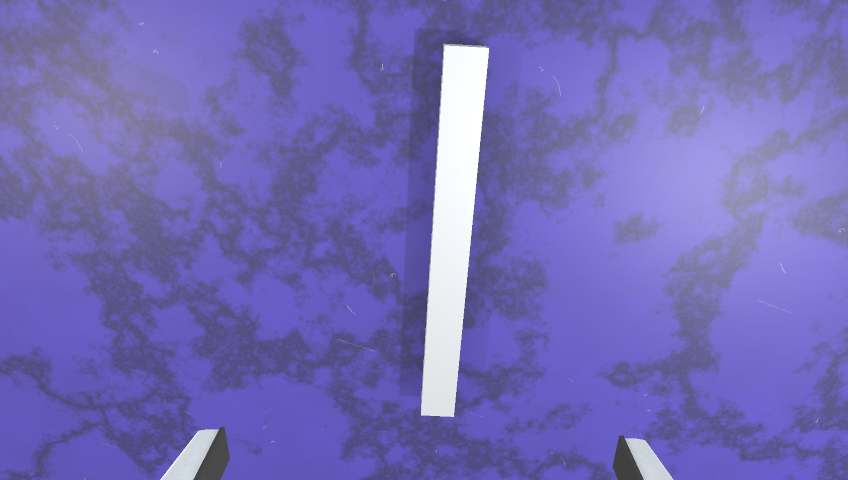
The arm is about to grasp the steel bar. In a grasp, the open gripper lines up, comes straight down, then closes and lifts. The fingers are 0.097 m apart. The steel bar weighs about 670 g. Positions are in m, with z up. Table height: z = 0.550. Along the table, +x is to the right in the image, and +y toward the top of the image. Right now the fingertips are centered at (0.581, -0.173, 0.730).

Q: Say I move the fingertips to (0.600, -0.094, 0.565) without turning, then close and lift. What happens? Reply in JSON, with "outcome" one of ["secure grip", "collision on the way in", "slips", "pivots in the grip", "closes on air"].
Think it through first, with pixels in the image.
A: Open fingertips: (363, 58) and (564, 62)
Their height above the table: 0.015 m
Way in: clear.
The fingers overlap it by 0.004 m from their tips.
Width at the pads: 0.020 m
Once gripped, the pads press on it head-on.
Weight: about 670 g
Center of mass: (449, 252), 0.105 m horizontally from the middle of where it's gripped
That's more twist than the pads can resist.
Answer: {"outcome": "pivots in the grip"}
